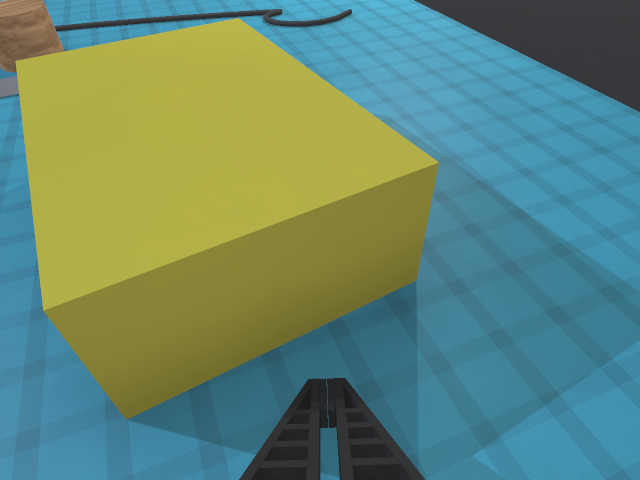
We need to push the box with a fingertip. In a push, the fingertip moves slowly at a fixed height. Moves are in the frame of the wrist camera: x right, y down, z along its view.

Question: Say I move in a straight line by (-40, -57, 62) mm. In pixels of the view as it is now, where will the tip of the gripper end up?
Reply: (246, 233)

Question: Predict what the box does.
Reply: It slides along with almost no turn.

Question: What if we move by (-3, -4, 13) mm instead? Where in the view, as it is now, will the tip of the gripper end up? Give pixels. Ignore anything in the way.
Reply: (319, 365)
